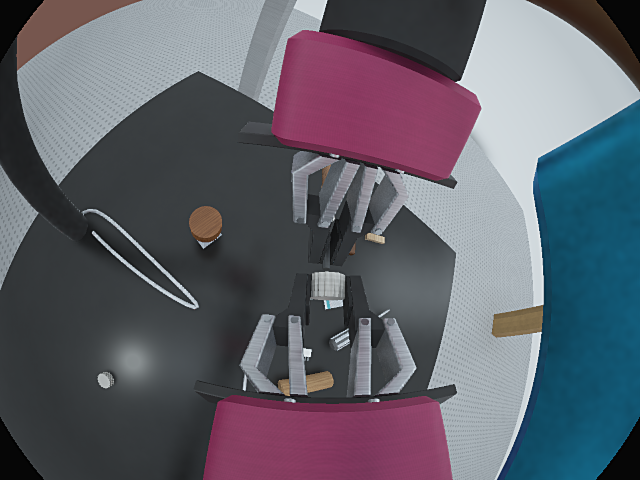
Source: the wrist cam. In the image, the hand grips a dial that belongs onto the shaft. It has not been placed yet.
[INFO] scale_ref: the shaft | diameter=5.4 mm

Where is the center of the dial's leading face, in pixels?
(328, 275)

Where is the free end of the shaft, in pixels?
(326, 269)

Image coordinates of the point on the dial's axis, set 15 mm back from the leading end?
(327, 296)

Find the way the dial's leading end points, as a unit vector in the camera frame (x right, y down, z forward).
[0.04, -0.93, 0.37]

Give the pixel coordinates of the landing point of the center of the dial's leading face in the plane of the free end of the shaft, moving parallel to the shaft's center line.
(328, 267)

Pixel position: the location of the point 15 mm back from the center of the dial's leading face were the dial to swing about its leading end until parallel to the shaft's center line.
(327, 296)

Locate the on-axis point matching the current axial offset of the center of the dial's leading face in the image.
(326, 276)

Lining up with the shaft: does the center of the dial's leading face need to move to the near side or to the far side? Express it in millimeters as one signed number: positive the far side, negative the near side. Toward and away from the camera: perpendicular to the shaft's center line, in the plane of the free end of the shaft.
2.1

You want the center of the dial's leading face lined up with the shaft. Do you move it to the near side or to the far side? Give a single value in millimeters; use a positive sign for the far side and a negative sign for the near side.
2.1

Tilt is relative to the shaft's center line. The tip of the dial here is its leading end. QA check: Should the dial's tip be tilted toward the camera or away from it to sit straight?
The tip should be tilted 8° away from the camera.

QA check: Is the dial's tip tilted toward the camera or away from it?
The tip is tilted 8° toward the camera.

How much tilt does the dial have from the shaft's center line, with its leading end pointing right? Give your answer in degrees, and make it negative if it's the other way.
1

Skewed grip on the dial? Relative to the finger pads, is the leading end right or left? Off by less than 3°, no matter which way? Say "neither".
neither

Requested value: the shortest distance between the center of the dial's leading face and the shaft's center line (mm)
2.5 mm
